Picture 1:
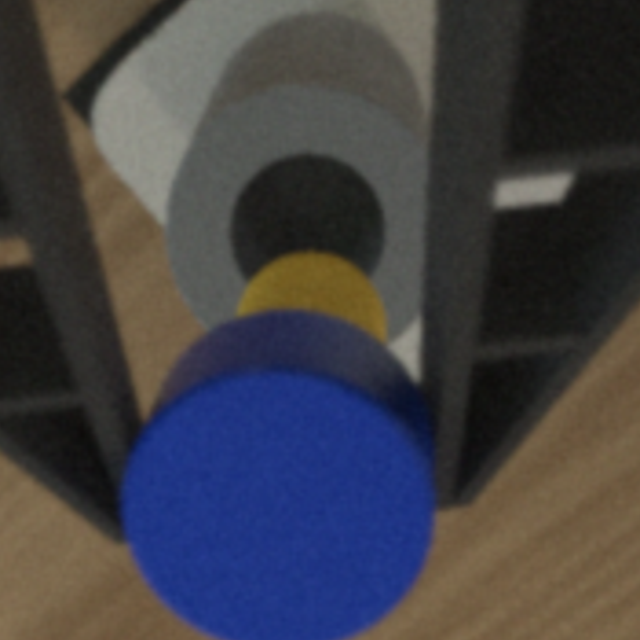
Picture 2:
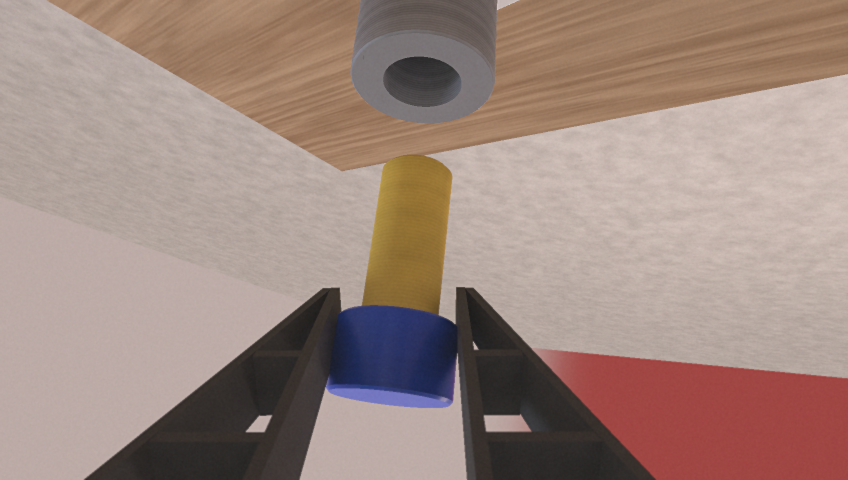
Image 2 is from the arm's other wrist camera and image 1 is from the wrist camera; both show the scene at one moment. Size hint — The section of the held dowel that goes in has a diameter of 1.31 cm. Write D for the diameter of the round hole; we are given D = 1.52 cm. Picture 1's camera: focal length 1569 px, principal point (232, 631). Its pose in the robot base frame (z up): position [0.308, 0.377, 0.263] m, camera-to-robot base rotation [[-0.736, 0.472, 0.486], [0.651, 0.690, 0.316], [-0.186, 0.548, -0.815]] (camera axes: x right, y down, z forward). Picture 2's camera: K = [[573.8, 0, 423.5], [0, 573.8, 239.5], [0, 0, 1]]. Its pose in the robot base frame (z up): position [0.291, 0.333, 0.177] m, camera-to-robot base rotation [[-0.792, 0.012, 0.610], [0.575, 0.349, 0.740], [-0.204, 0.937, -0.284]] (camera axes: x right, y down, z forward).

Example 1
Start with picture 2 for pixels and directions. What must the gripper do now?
Swing the held dowel's back end 2° right, pivoting on its leading end. Shift the held dowel 4 mm closer to the camera. Then guide it straight in.
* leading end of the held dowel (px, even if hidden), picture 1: (311, 324)
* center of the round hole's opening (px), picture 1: (307, 234)
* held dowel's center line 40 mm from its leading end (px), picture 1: (278, 507)
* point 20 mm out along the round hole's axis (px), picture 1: (302, 290)
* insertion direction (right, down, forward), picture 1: [0.06, -0.46, 0.88]
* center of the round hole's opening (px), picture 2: (422, 83)
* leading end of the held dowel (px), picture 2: (417, 170)
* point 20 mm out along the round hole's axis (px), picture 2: (414, 174)
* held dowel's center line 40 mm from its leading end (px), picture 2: (390, 387)
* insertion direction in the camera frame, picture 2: [0.07, -0.92, 0.38]
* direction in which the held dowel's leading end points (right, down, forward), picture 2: [0.11, -0.92, 0.37]
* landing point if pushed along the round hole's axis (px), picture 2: (424, 95)
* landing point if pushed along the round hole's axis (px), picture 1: (314, 274)
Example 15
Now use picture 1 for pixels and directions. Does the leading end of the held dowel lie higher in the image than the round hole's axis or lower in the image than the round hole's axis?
lower
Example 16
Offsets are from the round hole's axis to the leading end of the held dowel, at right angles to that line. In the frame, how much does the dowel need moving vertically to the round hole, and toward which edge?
4 mm, toward the top edge
